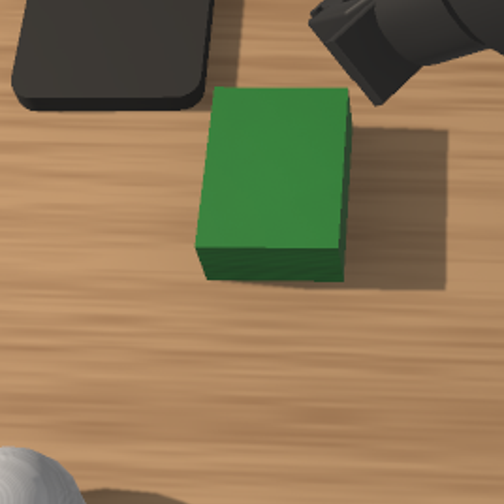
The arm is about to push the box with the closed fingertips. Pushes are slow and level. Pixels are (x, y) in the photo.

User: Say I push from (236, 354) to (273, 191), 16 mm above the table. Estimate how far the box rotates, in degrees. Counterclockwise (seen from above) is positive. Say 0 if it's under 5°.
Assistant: 0
